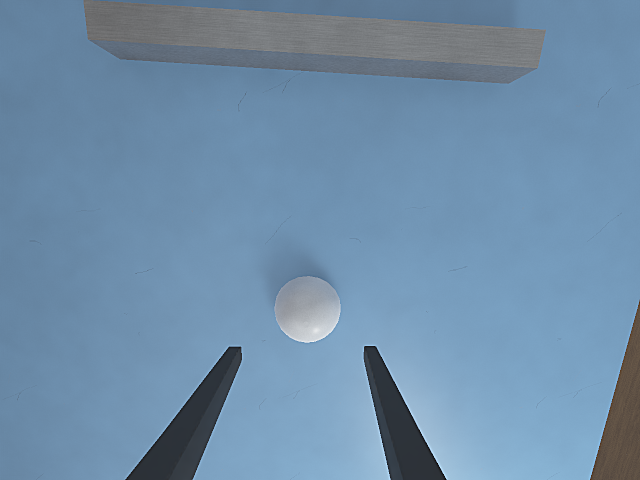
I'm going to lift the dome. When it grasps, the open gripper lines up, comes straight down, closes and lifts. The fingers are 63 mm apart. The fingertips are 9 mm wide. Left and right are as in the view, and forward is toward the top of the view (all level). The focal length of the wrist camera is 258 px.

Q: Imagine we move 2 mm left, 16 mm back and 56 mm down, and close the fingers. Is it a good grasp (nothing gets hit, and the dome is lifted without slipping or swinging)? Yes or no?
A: No
